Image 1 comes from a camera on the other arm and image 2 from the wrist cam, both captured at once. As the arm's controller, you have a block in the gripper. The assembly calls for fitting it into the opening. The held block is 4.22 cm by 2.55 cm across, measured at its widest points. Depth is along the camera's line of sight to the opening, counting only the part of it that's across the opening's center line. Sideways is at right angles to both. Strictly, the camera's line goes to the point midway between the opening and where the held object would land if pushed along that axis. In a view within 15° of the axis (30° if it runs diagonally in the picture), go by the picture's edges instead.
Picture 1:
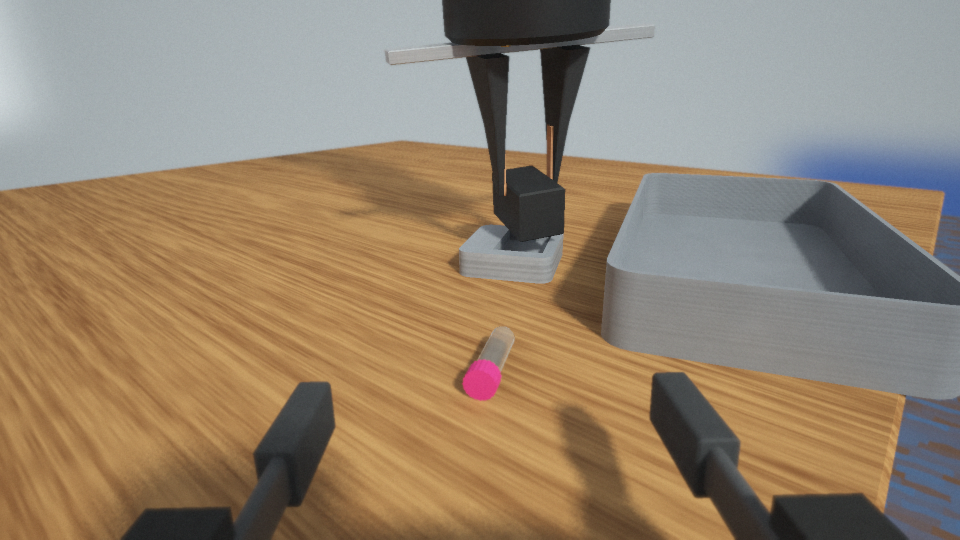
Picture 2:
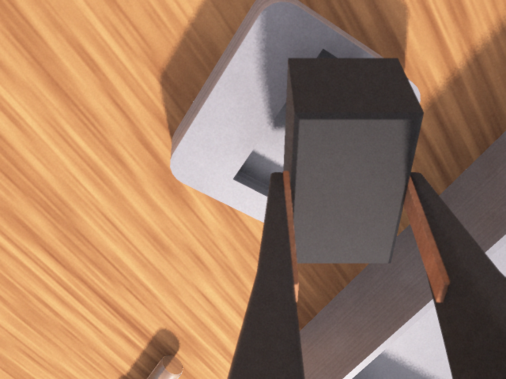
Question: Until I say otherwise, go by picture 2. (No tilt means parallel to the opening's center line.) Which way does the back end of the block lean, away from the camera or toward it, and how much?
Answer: Away from the camera, 5 degrees.
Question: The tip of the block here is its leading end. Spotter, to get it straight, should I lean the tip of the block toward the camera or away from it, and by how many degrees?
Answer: Away from the camera, 5°
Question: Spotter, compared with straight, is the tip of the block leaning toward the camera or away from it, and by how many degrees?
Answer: Toward the camera, 5°
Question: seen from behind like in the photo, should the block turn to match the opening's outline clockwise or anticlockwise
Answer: clockwise
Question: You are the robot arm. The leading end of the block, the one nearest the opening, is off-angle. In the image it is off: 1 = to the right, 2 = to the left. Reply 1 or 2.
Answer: 1
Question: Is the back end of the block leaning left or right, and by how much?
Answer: Left, 8°
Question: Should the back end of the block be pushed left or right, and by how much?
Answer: Right, 8°
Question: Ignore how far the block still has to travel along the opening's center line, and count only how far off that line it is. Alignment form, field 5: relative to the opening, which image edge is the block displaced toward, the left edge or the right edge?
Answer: Right edge
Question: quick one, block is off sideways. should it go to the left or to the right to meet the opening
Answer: to the left
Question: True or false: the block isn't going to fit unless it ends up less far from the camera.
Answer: False
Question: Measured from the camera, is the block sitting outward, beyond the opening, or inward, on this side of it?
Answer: Inward
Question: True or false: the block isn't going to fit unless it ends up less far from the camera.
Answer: False
